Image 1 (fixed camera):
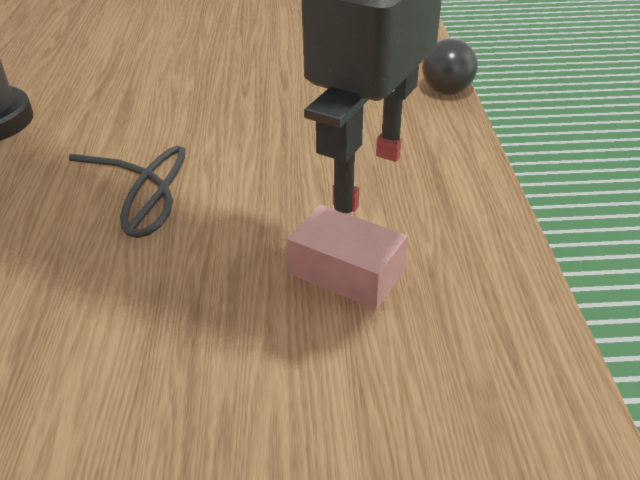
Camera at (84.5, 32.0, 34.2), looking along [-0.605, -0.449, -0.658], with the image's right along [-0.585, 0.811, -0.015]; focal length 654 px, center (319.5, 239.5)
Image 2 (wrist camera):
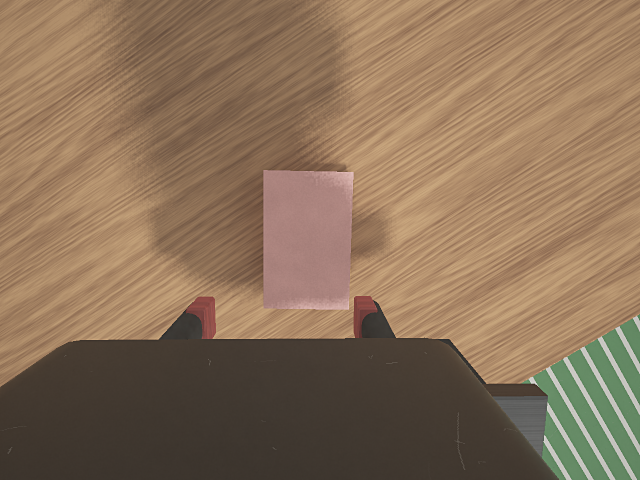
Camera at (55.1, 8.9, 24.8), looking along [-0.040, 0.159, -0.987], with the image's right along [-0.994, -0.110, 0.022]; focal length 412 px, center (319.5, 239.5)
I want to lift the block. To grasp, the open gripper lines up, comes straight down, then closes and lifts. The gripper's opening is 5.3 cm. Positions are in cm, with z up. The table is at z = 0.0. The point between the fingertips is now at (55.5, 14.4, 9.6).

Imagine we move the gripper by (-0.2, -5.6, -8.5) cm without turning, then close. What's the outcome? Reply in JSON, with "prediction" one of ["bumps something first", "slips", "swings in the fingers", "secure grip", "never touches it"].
{"prediction": "secure grip"}

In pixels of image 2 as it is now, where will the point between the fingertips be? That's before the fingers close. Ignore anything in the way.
(307, 169)

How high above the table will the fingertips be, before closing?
1.1 cm

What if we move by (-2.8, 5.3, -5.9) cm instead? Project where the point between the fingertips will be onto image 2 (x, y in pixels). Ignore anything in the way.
(333, 375)
